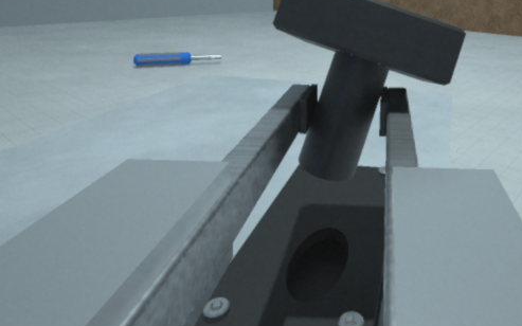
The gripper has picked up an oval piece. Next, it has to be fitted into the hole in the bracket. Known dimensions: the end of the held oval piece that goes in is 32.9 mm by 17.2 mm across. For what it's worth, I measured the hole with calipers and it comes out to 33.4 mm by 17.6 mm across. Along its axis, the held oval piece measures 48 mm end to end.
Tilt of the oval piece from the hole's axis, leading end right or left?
left
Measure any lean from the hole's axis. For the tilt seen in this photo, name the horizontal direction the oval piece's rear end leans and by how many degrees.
Right, 19°
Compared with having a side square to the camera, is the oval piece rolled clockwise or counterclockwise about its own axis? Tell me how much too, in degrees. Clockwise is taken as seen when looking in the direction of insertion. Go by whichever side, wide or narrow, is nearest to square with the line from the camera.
2 degrees clockwise
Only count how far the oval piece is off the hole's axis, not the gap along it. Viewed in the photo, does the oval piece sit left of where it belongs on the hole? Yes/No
No
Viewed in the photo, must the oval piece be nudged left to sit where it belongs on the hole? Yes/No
Yes
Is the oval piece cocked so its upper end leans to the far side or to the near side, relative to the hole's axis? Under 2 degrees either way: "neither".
far side
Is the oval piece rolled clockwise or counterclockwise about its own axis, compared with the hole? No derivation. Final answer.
counterclockwise
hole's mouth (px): (318, 259)
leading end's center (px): (327, 163)
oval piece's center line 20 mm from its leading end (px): (349, 99)
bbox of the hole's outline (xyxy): [285, 227, 348, 301]
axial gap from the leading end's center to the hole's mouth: 32.4 mm
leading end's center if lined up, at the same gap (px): (319, 163)
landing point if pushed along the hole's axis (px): (327, 260)
